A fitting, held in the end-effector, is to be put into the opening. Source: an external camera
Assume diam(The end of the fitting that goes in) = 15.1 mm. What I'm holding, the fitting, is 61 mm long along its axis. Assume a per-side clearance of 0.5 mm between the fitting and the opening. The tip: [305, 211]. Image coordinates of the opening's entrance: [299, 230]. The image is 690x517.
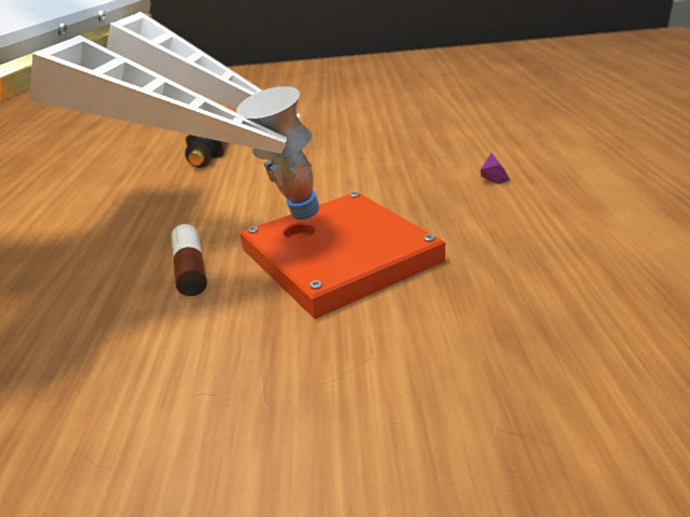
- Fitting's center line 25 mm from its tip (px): [291, 169]
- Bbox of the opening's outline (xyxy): [284, 223, 314, 238]
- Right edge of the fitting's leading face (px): [319, 207]
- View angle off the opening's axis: 62°
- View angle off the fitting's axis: 56°
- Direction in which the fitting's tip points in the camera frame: [0.23, 0.74, 0.64]
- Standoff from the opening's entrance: 9 mm
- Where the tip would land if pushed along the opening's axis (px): [307, 227]
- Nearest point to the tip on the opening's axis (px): [297, 214]
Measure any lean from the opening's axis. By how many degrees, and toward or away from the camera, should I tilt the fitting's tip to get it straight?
8 degrees, toward the camera.
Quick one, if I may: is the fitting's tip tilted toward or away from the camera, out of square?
Away
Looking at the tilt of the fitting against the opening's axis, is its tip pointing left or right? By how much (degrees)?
10° right
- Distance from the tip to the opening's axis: 5 mm
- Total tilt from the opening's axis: 13°
